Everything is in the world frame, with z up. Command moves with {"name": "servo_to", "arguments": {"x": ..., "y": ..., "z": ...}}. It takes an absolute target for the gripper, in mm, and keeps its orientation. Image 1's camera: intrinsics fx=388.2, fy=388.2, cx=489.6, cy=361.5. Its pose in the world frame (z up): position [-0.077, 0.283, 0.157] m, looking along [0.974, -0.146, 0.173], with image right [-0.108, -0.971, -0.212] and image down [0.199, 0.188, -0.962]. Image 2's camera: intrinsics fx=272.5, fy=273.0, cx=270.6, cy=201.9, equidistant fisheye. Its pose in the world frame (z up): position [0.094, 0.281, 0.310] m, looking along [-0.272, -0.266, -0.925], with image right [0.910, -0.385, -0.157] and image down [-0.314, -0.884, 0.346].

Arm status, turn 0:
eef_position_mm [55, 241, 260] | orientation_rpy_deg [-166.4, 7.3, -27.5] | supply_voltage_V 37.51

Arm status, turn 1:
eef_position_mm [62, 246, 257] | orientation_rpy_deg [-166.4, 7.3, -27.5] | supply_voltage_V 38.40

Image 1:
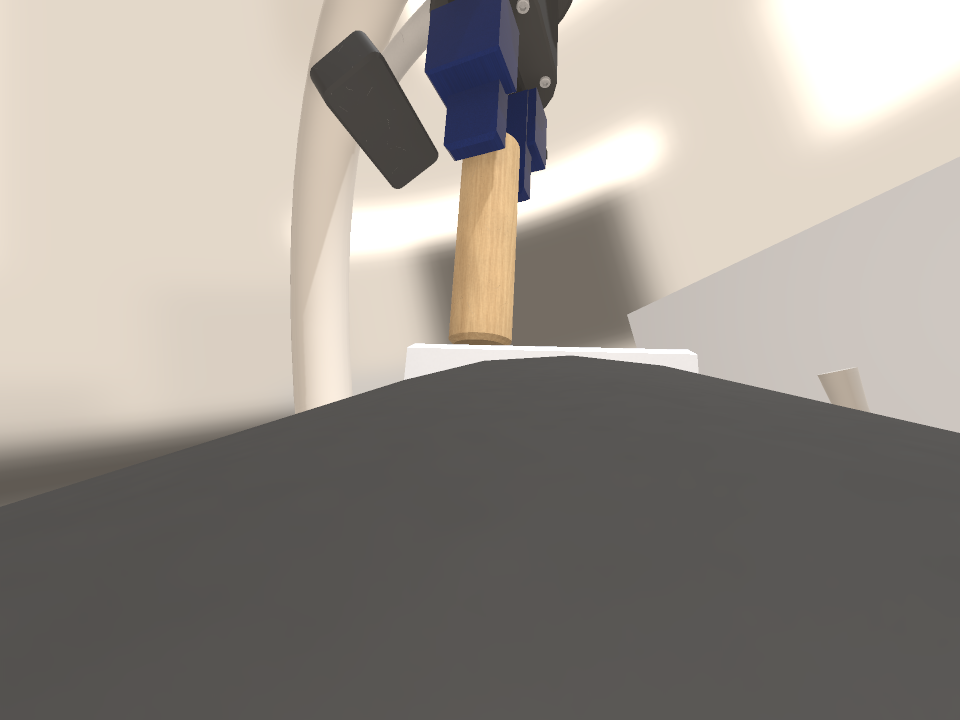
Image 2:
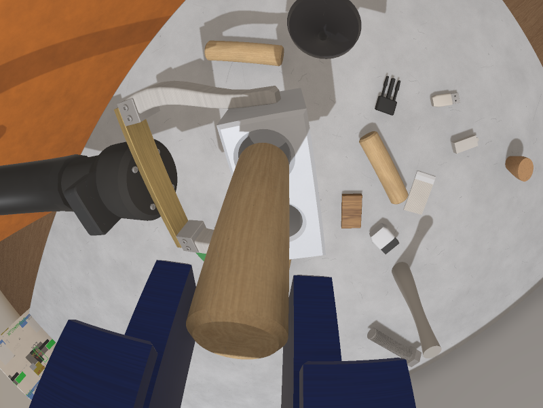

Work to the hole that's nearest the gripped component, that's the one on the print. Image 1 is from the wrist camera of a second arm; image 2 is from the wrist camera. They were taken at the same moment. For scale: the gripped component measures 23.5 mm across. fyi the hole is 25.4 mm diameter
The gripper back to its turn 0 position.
{"name": "servo_to", "arguments": {"x": 55, "y": 241, "z": 260}}

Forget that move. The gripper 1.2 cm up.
{"name": "servo_to", "arguments": {"x": 62, "y": 246, "z": 269}}

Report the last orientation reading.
[-166.4, 7.3, -27.5]
